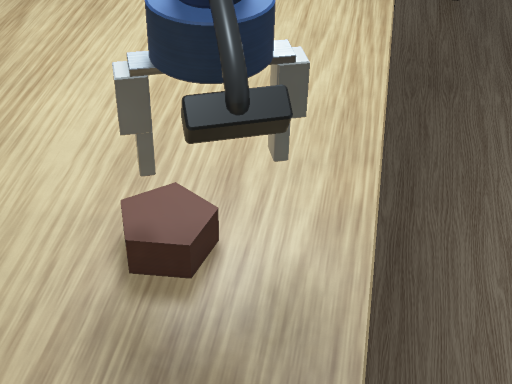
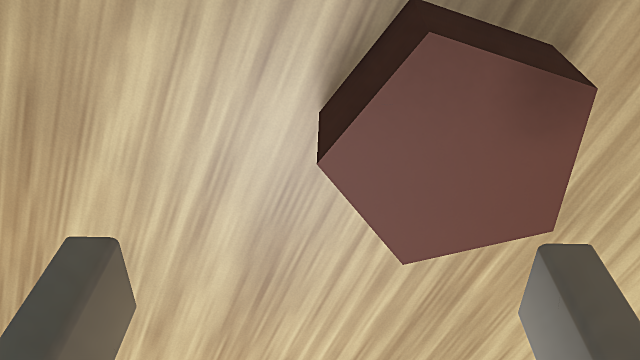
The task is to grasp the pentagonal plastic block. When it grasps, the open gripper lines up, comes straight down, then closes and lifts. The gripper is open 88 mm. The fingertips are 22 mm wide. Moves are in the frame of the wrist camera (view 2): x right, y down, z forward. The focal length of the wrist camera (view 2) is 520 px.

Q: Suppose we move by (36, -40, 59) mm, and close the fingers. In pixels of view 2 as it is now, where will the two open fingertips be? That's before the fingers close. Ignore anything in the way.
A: (299, 121) and (561, 124)

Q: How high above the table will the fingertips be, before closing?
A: 7 mm

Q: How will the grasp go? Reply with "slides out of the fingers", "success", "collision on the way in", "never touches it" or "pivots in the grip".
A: success

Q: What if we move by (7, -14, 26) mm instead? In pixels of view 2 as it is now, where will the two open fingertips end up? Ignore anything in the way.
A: (190, 204) and (514, 208)

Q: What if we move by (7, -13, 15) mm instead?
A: (180, 212) and (532, 217)

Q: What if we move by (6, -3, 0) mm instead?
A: (158, 261) and (554, 267)

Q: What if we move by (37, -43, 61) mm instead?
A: (304, 114) and (563, 117)
